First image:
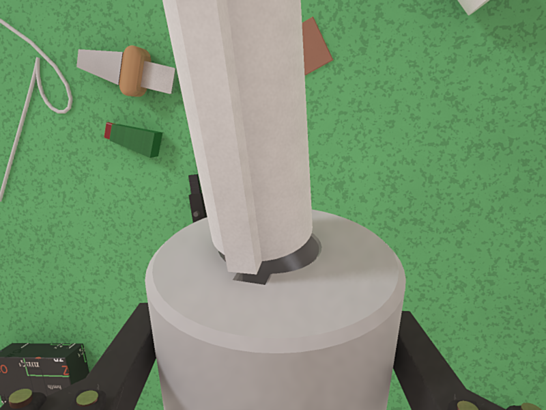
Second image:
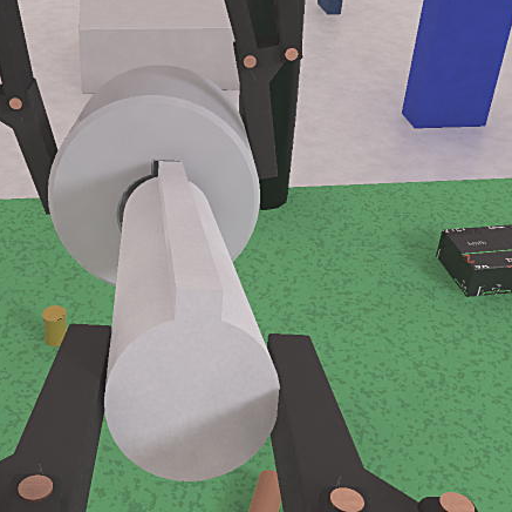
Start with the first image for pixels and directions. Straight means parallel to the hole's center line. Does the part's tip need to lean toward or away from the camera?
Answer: It needs to lean toward the camera.
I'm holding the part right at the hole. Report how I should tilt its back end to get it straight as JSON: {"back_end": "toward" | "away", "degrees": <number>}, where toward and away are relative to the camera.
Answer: {"back_end": "away", "degrees": 7}
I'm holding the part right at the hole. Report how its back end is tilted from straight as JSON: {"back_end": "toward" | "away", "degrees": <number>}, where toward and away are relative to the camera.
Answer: {"back_end": "toward", "degrees": 7}
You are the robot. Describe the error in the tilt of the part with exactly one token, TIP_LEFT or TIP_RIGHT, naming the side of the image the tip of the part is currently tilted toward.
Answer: TIP_RIGHT
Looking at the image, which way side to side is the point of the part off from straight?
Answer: Right
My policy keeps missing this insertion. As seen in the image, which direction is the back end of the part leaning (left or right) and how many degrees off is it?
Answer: Left, 5 degrees
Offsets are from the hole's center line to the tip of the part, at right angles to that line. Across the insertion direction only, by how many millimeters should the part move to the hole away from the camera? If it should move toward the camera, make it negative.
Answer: +1.1 mm
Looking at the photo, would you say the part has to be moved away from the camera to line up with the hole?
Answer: Yes
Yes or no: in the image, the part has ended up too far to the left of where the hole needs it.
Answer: Yes
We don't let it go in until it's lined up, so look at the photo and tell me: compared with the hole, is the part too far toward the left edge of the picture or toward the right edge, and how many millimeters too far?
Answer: Toward the left edge, 2.4 mm
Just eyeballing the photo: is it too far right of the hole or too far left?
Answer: It's too far left.
